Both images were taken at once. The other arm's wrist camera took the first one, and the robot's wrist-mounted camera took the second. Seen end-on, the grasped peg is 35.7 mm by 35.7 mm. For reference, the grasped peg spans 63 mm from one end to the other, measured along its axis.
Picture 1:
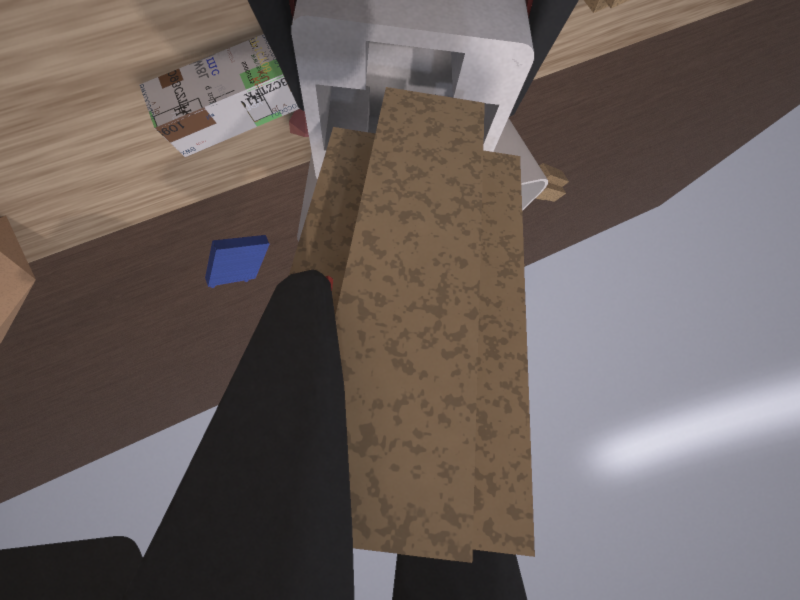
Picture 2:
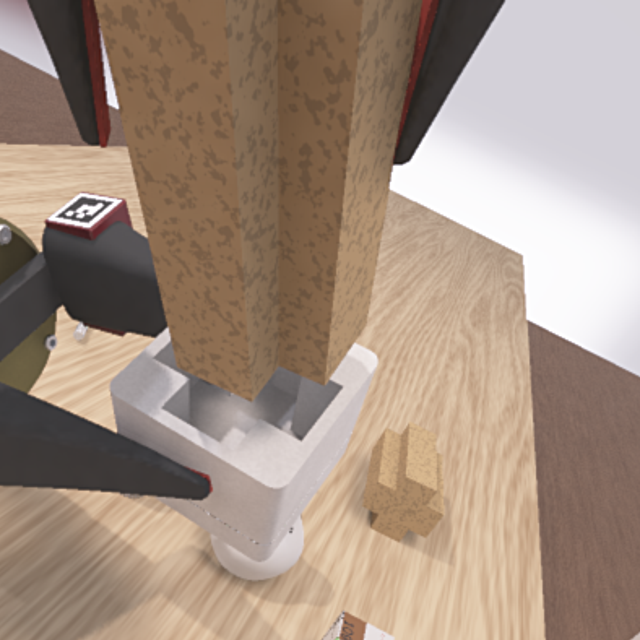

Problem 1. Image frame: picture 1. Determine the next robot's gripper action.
Swing the grasped peg's back end 5° right and 5° to the far side, pivoting on its tip. Move the grasped peg 0.0037 m left and 0.0007 m to the near side. Then push it straight in.

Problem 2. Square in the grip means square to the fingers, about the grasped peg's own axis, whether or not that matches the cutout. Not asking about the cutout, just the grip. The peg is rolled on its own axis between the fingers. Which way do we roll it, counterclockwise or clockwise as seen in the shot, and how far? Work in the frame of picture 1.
Counterclockwise, 31°

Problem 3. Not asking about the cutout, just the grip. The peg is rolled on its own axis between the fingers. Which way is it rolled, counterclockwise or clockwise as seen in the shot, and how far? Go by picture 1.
Clockwise, 31°
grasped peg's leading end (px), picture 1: (421, 173)
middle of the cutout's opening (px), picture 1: (405, 129)
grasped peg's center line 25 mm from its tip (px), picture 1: (408, 277)
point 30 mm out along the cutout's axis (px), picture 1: (402, 250)
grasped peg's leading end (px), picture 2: (263, 321)
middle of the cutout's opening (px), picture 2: (247, 372)
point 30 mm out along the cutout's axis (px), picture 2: (261, 250)
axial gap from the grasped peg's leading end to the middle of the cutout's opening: 0.0115 m
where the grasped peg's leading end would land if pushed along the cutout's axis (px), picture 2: (258, 361)
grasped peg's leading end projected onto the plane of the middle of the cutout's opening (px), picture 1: (422, 132)
